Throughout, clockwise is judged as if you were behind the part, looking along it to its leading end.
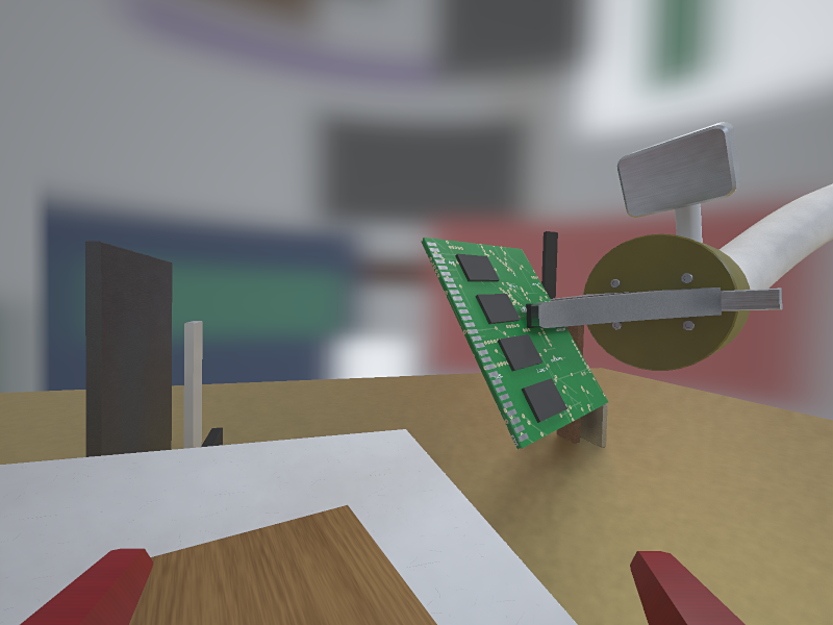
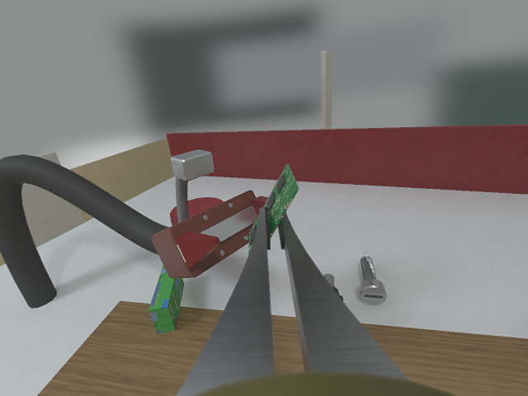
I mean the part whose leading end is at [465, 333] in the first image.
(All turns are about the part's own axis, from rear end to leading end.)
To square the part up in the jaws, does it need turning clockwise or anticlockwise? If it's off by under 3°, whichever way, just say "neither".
Anticlockwise
